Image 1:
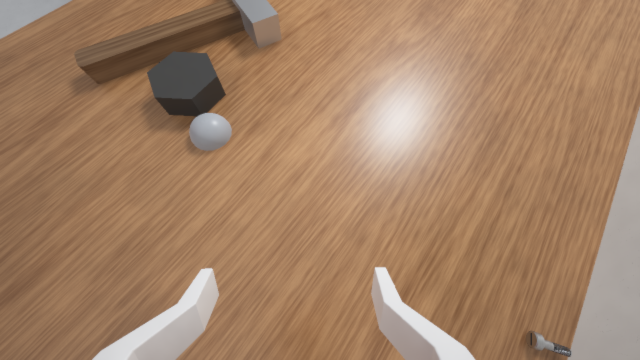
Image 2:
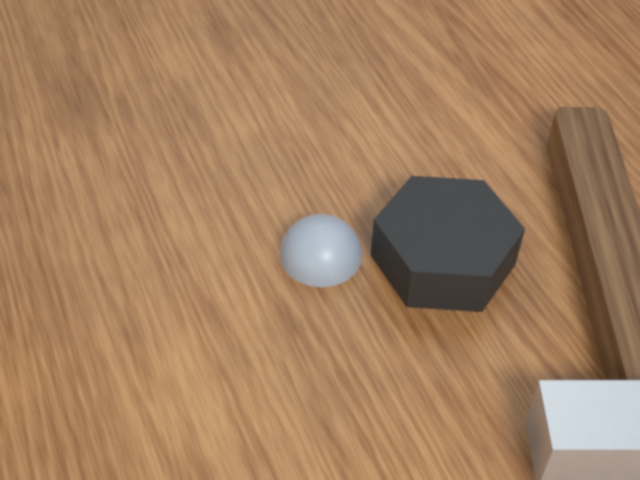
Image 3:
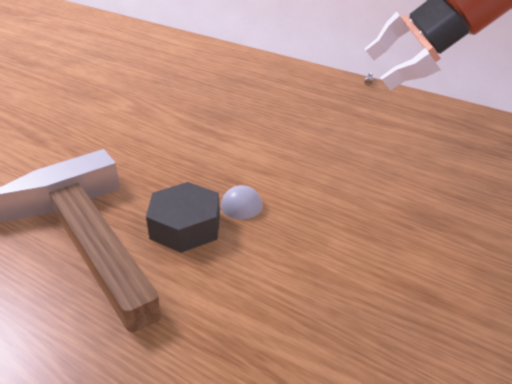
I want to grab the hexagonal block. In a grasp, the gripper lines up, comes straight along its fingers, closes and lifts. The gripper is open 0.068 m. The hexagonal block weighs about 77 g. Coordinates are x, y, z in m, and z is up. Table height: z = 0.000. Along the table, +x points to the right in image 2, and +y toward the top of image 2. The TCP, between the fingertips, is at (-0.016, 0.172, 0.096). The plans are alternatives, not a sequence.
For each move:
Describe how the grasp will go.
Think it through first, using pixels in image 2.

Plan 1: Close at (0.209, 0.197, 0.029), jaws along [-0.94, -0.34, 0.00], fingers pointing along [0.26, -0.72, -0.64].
Open fingertips: (368, 214) and (498, 182)
Their height above the table: 0.029 m
Way in: clear.
The fingers overlap it by 0.006 m from their tips.
They meet a corner or a slope.
That's too steep for friction to hold.
Answer: It slips out of the fingers as they lift.

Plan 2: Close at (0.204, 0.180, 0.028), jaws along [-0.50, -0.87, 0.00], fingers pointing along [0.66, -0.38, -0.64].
Open fingertips: (394, 274) and (458, 181)
Their height above the table: 0.028 m
Way in: a finger hits the hexagonal block at (440, 177).
Answer: A finger hits the hexagonal block on the way in.

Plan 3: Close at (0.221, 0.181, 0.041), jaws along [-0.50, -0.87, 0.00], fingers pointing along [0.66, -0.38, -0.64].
Open fingertips: (434, 253) and (496, 161)
Their height above the table: 0.041 m
Way in: clear.
Between the pads: nothing. They close 0.012 m to the side of it.
Answer: The fingers miss it, and close on air.

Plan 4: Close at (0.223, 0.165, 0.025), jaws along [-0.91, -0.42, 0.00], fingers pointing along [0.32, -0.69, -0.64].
Open fingertips: (406, 277) and (534, 232)
Their height above the table: 0.025 m
Way in: clear.
The fingers overlap it by 0.011 m from their tips.
Width at the pads: 0.061 m
Once gripped, the pads press on it head-on.
Weight: about 77 g
Center of mass: (446, 242)
The pads can hold that.
Answer: It's held firmly, and lifts cleanly.
